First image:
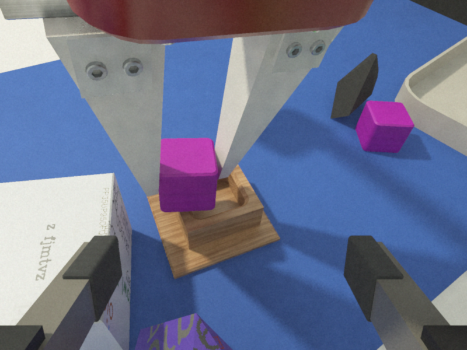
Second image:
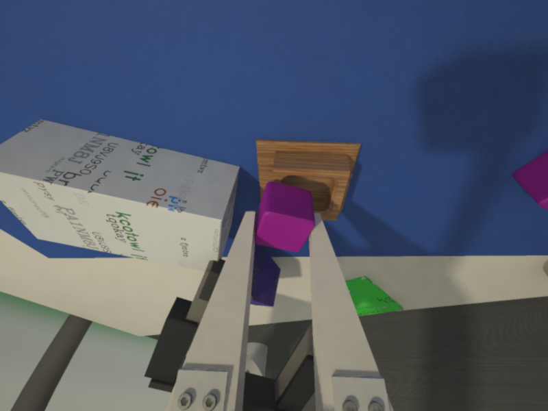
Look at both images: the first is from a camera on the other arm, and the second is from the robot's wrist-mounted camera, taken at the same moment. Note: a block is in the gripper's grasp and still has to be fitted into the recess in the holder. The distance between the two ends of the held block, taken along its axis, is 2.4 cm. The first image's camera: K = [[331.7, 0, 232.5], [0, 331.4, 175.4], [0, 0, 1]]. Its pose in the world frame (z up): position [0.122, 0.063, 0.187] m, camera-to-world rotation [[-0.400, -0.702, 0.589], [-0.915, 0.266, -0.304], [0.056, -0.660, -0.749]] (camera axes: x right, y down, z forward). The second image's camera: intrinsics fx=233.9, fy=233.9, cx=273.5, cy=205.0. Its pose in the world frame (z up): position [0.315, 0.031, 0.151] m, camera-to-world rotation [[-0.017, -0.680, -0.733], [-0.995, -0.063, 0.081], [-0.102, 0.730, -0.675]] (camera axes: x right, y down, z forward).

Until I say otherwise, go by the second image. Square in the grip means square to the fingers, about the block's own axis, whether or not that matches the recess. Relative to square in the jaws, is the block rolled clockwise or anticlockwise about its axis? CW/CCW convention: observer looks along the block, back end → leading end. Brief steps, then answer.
Across its leading end, its midline runs from [263, 196] to [303, 205]
Square in the fingers, that would run from [263, 201] to [304, 201]
So it's rolled about 16° clockwise
Final answer: Clockwise
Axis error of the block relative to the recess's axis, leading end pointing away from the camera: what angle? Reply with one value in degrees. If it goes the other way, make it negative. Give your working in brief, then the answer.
If it were straight, the block would be seen about 46° from end-on
It's seen about 43° from end-on
Its back end leans 46 - 43 = 3° nearer to the camera, so its leading end points further from the camera
Final answer: +3
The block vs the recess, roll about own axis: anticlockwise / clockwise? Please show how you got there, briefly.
Across its leading end, its midline runs from [263, 196] to [303, 205]
Matched to the recess, that would run from [263, 201] to [304, 201]
So it's rolled about 16° clockwise
Final answer: Clockwise
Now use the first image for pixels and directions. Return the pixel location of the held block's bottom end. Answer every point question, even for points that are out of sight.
[187, 192]
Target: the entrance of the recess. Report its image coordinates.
[212, 189]
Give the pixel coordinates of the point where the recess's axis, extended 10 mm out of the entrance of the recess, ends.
[212, 176]
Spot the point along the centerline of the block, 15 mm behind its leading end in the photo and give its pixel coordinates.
[187, 169]
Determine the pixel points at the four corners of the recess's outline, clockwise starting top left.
[178, 177], [226, 164], [247, 201], [195, 218]
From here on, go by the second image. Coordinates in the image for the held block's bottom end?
[283, 201]
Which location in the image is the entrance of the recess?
[307, 196]
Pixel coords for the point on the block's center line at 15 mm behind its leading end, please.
[283, 221]
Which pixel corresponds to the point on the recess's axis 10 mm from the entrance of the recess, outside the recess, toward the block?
[307, 209]
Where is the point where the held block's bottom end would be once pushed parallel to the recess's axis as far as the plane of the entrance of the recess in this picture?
[284, 196]
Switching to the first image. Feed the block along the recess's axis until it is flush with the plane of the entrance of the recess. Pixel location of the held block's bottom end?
[187, 197]
